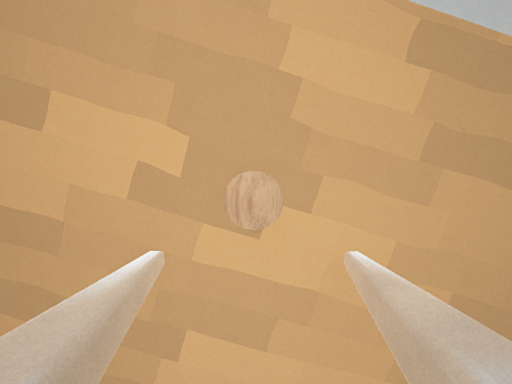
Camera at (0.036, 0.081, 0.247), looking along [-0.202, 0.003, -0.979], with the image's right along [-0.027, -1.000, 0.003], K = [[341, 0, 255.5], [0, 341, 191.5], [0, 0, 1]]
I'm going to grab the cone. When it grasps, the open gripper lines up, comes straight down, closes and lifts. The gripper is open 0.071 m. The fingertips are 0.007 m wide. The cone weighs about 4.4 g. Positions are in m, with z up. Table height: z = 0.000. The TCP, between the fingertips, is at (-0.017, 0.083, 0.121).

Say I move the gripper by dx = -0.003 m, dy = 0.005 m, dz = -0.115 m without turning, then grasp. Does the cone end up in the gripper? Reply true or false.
false

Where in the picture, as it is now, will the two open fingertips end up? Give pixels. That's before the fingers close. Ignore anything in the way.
(199, 199) and (297, 200)

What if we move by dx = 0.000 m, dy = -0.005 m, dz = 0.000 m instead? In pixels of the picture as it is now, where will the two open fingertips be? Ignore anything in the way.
(176, 257) and (356, 258)

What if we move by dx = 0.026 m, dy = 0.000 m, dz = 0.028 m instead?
(132, 213) and (370, 214)
